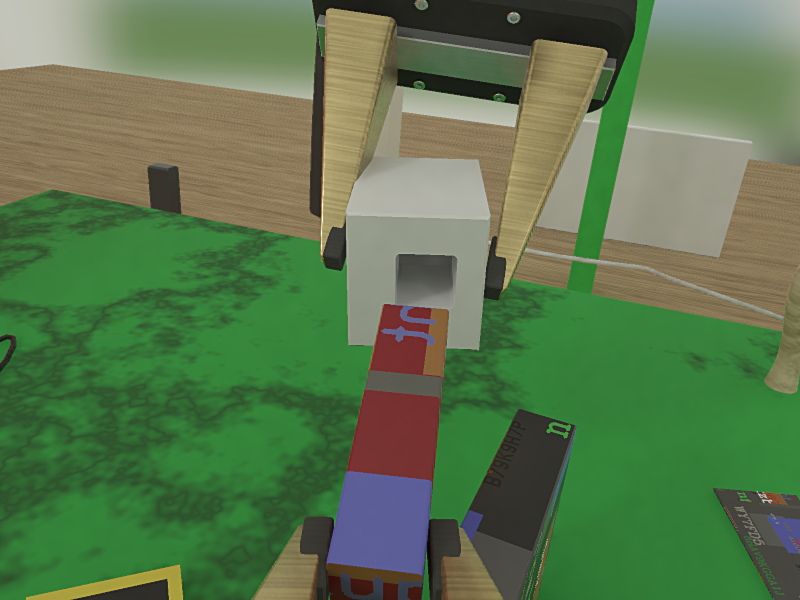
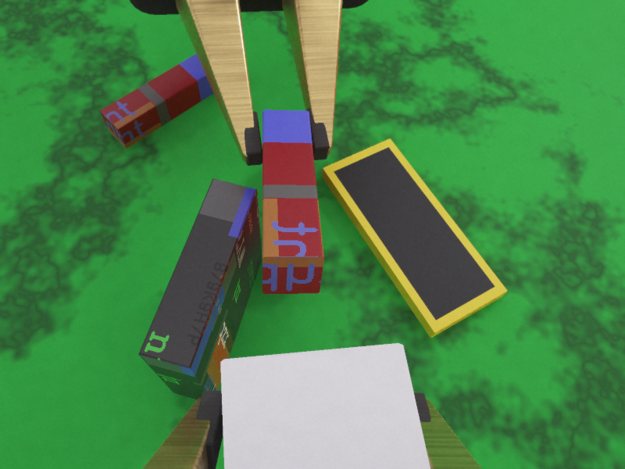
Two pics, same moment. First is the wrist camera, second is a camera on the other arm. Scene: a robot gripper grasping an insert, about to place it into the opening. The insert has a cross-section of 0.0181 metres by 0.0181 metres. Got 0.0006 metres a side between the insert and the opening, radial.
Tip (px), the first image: [414, 331]
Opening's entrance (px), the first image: [425, 282]
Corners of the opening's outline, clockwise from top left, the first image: [395, 253], [457, 255], [454, 309], [394, 307]
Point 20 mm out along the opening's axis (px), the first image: [425, 313]
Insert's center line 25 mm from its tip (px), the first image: [404, 399]
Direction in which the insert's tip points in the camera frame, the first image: [0.12, -0.63, 0.76]
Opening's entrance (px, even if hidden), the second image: [294, 377]
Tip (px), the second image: [292, 276]
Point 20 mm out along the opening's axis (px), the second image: [286, 309]
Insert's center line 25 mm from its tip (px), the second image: [289, 217]
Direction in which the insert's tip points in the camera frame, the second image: [0.06, 0.73, -0.68]
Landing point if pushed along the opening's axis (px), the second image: [304, 376]
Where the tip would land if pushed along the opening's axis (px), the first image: [416, 281]
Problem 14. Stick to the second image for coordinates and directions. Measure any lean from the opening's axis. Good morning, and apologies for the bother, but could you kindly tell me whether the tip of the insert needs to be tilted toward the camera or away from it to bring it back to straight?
Away
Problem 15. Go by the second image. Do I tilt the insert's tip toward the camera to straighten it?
No.
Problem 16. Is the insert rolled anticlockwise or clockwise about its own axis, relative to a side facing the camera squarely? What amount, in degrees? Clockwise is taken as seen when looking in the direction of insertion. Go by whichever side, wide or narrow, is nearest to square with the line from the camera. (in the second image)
4° anticlockwise
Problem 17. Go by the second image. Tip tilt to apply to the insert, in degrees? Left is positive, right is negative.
-3°
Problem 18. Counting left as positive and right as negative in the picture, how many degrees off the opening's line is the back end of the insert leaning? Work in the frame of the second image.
-3°
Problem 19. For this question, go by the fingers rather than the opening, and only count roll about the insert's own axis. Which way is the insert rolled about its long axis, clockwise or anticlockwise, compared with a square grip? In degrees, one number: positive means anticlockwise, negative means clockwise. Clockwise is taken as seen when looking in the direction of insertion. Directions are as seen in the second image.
1
